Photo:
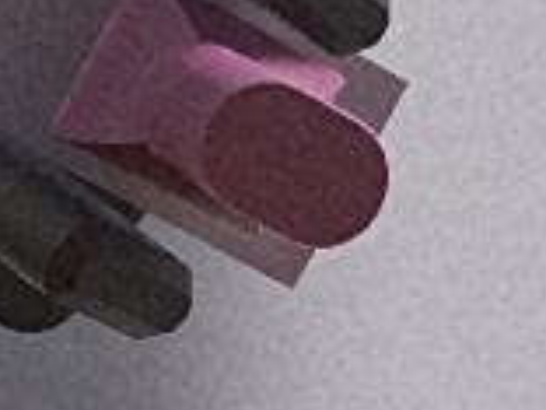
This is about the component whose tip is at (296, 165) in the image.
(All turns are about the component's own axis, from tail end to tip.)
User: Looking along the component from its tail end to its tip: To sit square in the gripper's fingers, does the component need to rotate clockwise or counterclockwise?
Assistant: counterclockwise

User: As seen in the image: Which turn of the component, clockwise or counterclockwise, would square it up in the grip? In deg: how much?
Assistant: clockwise, 6°

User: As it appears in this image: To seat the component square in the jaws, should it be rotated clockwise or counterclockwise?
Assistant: clockwise

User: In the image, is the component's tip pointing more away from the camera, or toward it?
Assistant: toward
